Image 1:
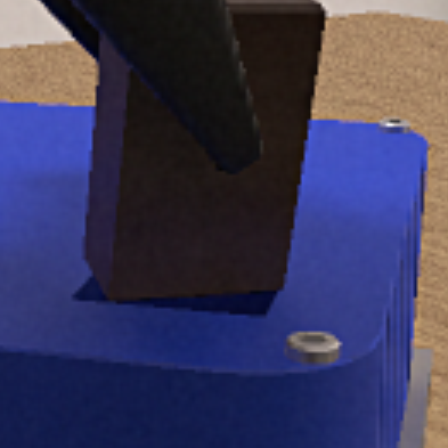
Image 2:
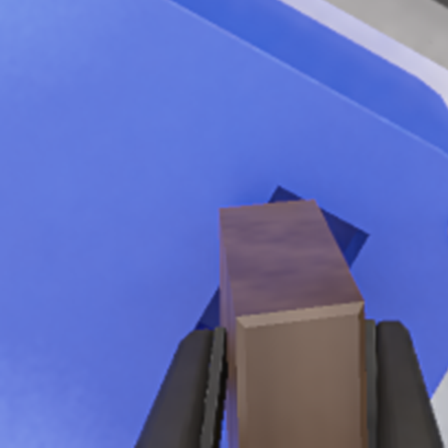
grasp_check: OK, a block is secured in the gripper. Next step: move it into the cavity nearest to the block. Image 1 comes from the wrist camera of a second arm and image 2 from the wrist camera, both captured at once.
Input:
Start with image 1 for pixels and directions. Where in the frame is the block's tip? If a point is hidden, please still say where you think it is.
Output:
[181, 278]

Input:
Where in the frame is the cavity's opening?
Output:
[178, 291]

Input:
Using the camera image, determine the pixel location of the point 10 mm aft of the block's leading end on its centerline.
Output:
[192, 185]

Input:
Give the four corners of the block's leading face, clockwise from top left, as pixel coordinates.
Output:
[89, 264], [245, 255], [274, 292], [112, 302]

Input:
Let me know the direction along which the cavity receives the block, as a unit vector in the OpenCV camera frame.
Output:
[-0.01, 0.94, 0.33]

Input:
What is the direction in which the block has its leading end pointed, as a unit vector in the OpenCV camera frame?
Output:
[-0.08, 0.88, 0.47]

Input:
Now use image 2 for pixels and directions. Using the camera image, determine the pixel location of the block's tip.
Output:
[268, 291]

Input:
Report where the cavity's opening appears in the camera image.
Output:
[276, 292]

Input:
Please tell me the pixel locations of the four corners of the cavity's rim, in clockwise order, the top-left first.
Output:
[278, 184], [370, 234], [274, 398], [180, 350]

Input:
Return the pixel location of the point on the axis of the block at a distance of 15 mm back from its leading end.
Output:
[284, 354]

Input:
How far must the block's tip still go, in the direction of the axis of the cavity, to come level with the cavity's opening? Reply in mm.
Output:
1.1 mm

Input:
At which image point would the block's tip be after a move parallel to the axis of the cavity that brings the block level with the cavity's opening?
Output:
[269, 286]

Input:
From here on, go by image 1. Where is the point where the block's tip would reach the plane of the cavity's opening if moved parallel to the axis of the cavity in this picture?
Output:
[181, 288]

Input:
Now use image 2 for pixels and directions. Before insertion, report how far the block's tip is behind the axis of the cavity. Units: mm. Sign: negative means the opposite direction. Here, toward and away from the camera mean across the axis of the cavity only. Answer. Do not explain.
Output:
-0.4

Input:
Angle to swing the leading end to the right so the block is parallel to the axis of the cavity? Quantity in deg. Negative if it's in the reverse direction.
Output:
9

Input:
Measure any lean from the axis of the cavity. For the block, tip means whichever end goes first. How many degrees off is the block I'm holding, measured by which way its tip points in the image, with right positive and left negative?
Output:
-9°

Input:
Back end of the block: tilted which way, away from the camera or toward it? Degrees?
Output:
Toward the camera, 4°

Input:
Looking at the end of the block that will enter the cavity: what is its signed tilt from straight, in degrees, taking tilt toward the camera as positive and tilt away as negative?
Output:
-4°

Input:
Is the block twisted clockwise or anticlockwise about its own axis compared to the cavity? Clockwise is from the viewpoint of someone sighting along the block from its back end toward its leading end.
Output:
anticlockwise

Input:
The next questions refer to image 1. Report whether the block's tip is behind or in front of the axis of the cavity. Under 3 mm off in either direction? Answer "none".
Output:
none

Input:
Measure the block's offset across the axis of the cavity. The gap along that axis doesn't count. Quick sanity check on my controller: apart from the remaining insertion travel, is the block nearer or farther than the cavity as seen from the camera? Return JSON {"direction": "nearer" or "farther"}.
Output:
{"direction": "farther"}

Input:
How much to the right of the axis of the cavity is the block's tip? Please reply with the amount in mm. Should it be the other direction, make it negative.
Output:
0.3
